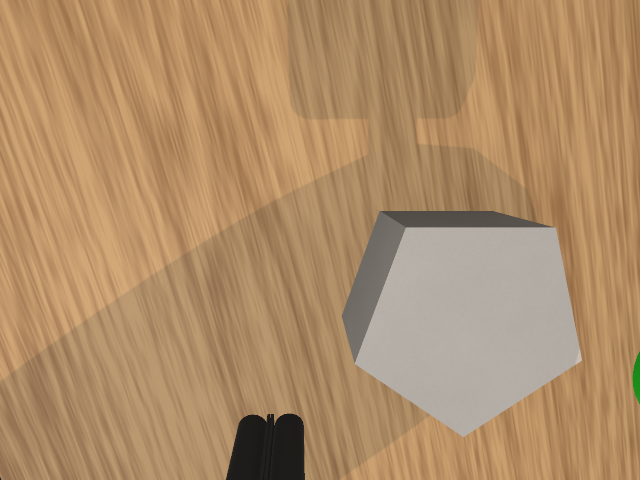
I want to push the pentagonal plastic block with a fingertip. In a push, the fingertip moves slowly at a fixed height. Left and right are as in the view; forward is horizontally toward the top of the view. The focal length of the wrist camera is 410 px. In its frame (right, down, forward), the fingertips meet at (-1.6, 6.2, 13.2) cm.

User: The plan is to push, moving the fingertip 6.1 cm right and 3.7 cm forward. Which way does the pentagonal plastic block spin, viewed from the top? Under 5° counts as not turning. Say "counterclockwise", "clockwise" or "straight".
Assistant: straight
